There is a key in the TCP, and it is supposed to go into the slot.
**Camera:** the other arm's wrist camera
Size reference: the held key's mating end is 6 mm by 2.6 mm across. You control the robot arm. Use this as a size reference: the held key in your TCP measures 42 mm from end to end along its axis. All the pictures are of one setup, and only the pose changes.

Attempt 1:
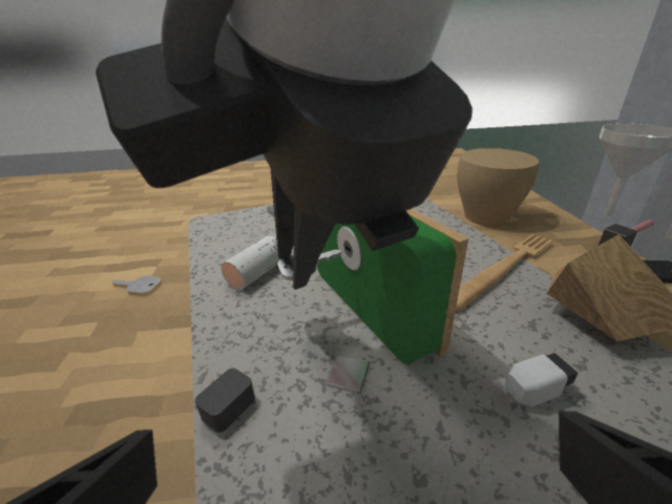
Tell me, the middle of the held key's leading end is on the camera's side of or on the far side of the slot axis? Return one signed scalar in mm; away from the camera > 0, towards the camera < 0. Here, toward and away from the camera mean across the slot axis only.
1
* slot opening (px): [348, 248]

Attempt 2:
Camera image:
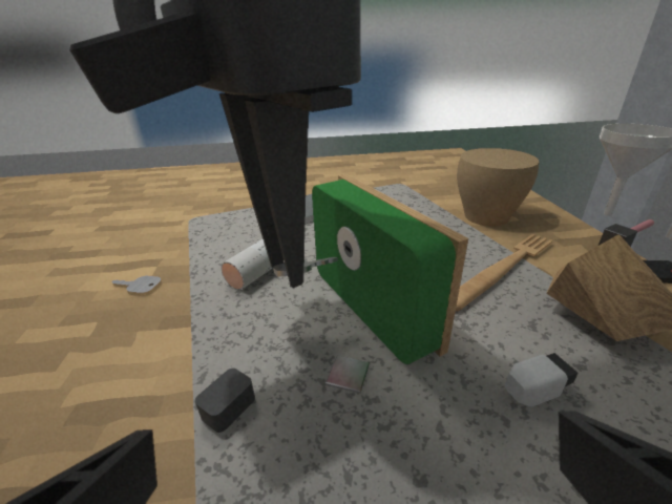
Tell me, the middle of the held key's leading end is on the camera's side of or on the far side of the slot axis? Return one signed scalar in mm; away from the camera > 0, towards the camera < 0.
2
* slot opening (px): [348, 248]

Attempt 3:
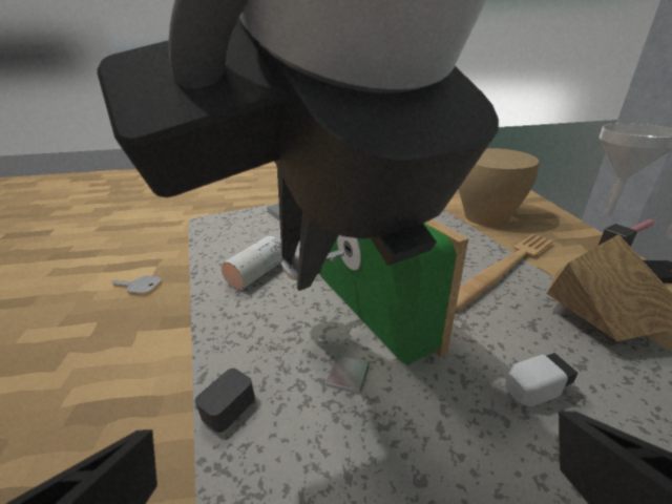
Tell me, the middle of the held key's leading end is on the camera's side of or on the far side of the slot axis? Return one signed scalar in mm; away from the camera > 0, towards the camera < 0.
1
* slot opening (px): [348, 248]

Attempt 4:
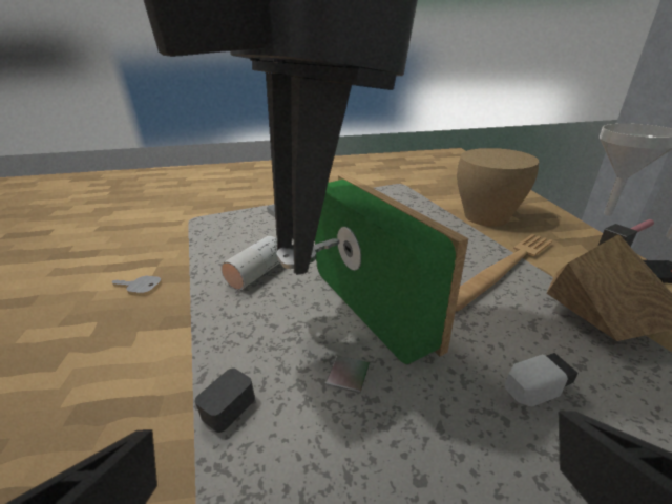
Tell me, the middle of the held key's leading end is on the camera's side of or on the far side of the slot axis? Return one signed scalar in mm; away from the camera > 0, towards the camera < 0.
1
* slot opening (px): [348, 248]

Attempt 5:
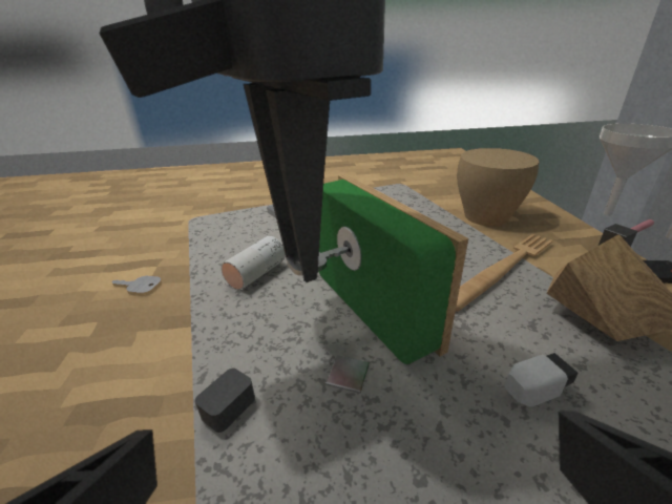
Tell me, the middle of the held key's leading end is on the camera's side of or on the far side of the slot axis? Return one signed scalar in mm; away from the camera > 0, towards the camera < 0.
0
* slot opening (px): [348, 248]

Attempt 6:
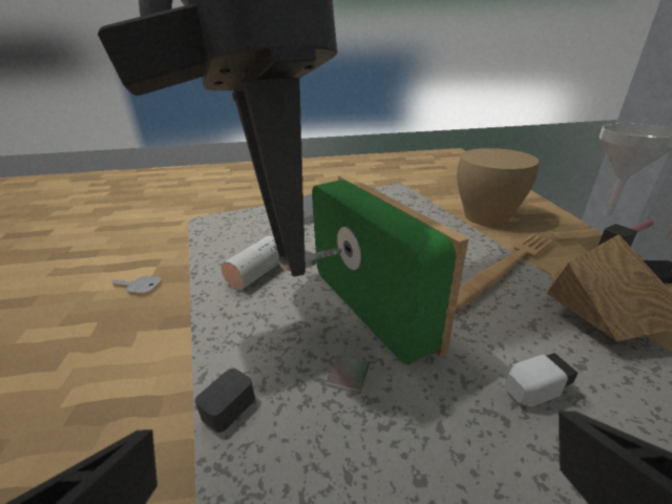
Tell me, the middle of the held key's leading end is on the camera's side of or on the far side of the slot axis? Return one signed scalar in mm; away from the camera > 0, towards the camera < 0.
2
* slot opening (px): [348, 248]

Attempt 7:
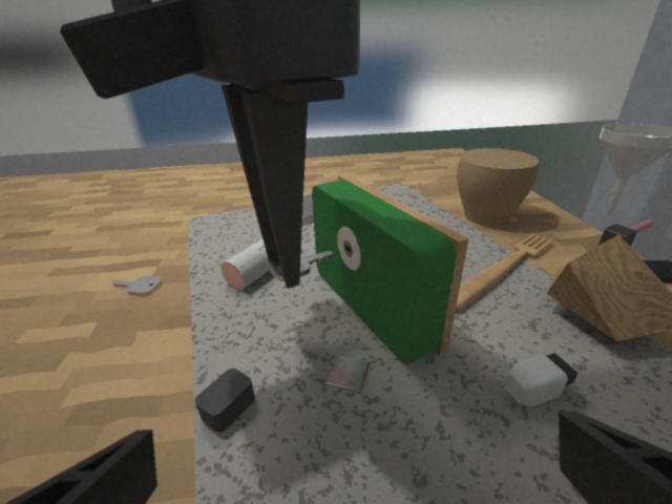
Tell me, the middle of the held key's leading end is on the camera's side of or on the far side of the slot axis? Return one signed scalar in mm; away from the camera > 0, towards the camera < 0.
0
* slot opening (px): [348, 248]

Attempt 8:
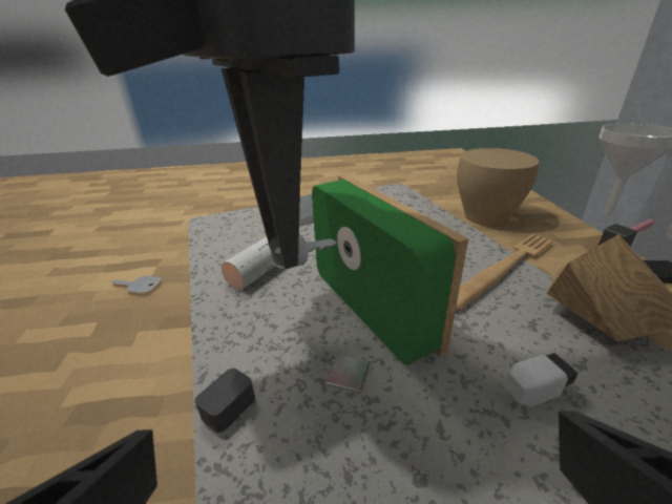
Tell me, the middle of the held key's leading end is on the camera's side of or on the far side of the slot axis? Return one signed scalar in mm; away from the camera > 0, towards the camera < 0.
-4
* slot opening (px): [348, 248]
